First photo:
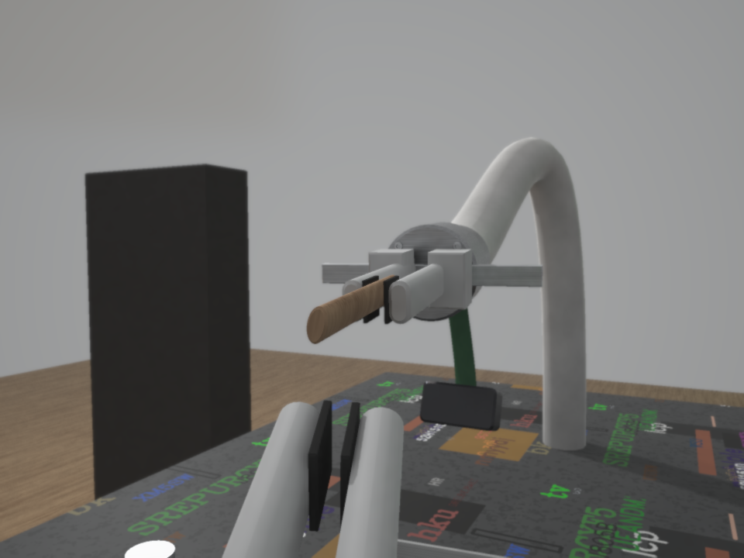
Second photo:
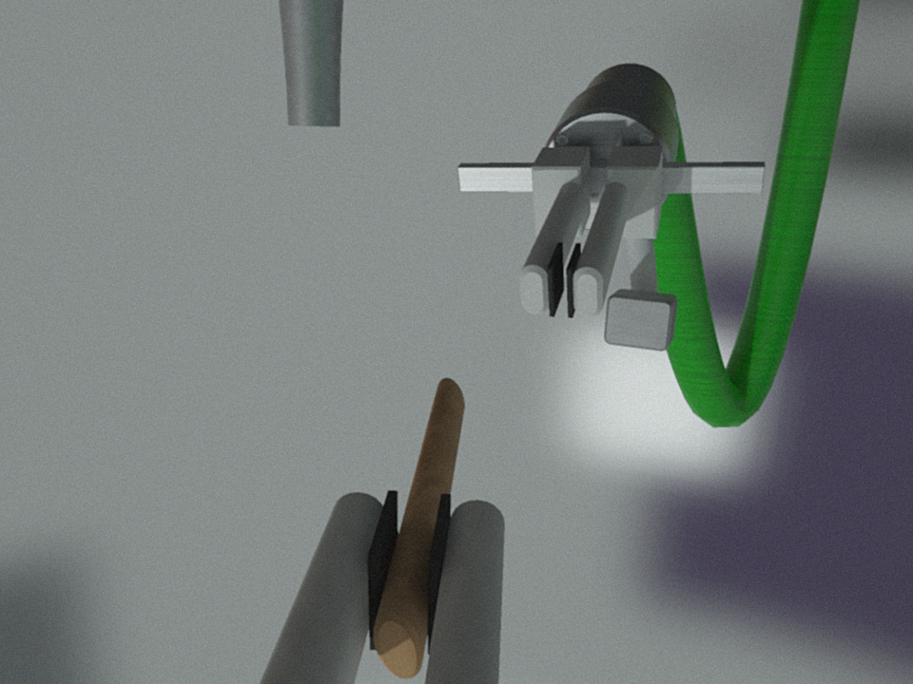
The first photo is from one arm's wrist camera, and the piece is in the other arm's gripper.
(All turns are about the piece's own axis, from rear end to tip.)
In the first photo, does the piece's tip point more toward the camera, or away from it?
Toward

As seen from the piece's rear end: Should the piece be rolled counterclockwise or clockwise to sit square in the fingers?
Clockwise
